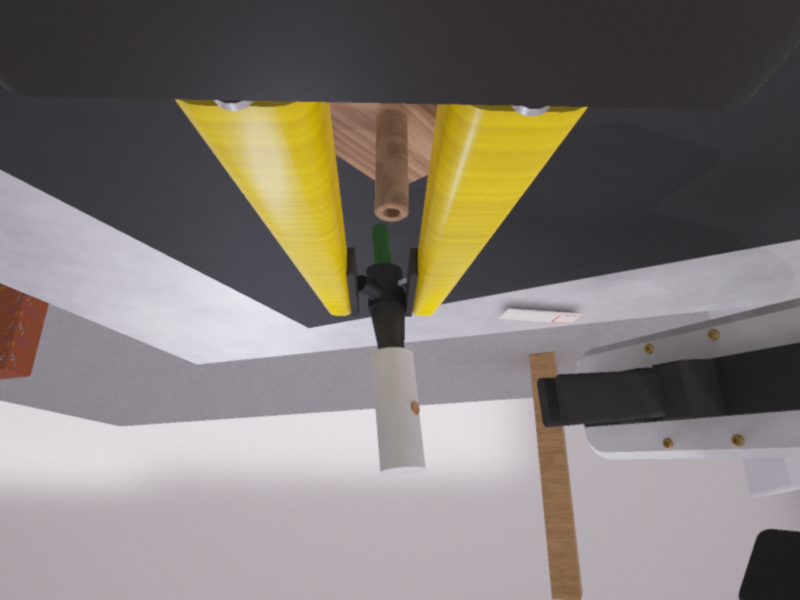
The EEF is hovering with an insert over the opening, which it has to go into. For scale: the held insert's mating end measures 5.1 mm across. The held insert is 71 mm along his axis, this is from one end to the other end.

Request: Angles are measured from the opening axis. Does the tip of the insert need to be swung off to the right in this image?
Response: Yes.
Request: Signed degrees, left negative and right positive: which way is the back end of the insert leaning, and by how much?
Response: +5°
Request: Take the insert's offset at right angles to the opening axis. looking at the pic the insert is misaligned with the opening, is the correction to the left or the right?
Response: to the right
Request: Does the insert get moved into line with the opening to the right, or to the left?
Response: right
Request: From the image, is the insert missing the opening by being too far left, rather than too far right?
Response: Yes
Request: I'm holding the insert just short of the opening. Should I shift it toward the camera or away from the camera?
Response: I should shift it away from the camera.
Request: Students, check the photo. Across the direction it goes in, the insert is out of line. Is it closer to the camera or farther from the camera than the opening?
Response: Closer
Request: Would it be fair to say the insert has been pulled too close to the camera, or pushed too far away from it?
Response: pulled
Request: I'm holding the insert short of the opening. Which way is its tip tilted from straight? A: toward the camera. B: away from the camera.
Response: B
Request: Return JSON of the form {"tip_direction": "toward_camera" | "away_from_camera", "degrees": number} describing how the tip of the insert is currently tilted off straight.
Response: {"tip_direction": "away_from_camera", "degrees": 3}
